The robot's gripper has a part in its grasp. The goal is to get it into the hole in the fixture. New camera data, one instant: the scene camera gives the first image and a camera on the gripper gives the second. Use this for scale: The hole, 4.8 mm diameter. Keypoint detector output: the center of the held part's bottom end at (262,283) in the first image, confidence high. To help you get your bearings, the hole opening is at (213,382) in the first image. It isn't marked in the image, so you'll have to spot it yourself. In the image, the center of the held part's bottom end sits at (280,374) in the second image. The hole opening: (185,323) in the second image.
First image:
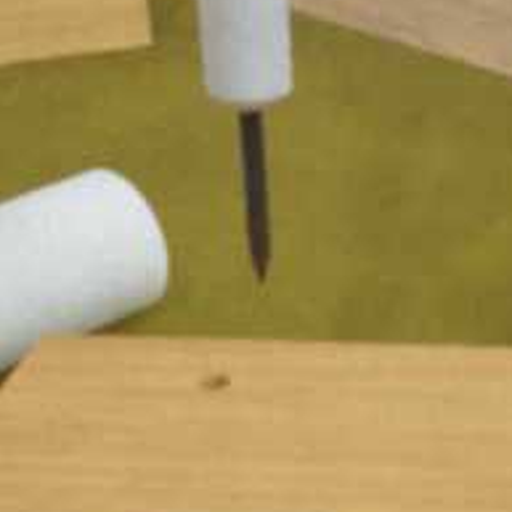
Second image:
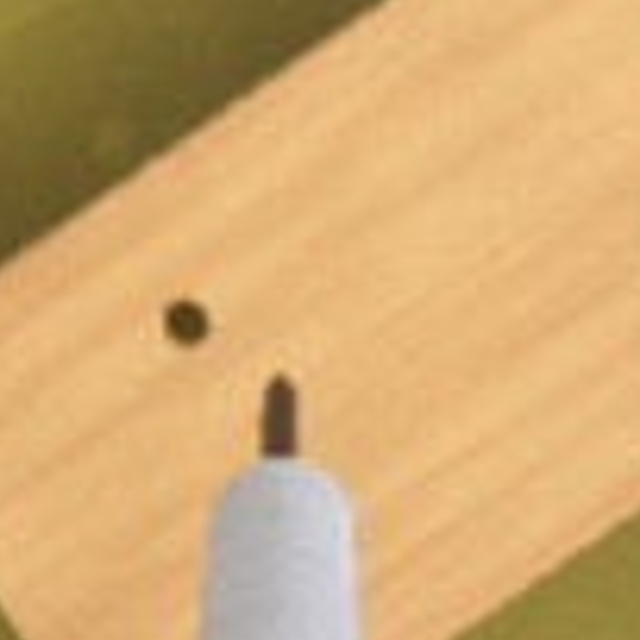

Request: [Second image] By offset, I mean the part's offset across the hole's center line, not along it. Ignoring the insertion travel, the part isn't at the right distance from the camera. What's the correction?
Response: Move it farther from the camera.
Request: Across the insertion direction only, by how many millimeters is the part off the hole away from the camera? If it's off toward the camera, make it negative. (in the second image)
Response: -5 mm
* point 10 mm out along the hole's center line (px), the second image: (172,367)
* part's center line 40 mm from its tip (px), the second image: (277,620)
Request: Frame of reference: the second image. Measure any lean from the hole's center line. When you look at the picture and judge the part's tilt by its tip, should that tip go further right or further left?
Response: The tip should go further right.
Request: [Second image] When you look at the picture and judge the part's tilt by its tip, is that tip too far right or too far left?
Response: The tip is too far left.
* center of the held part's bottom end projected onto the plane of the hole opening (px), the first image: (274,397)
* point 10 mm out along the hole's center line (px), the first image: (205,318)
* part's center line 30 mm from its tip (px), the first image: (247,65)
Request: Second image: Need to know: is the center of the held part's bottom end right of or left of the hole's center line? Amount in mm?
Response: right, 9 mm
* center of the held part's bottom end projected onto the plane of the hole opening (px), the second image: (292,298)
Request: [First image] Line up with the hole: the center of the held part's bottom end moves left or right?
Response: left
